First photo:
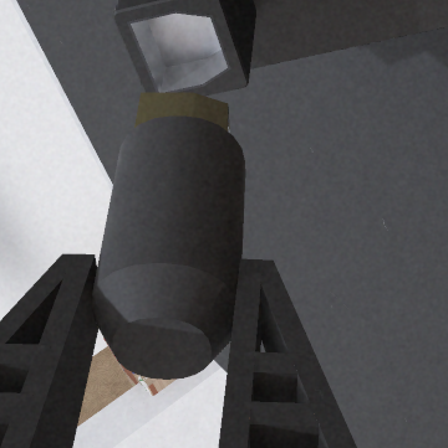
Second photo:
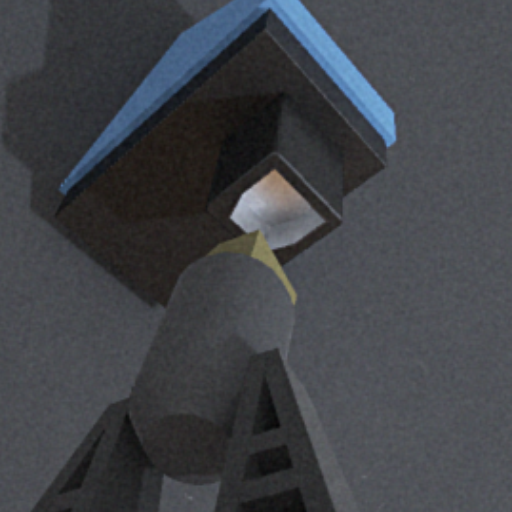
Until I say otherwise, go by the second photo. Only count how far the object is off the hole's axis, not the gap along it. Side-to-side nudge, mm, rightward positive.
4 mm
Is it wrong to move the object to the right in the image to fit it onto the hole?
No
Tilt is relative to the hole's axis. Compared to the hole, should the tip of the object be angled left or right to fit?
Left.
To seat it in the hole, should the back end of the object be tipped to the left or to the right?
right
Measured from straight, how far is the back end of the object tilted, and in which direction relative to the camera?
3°, toward the camera
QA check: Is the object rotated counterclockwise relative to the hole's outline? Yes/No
No
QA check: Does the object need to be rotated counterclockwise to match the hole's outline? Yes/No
Yes
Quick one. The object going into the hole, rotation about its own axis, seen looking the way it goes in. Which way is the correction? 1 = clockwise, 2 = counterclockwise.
2
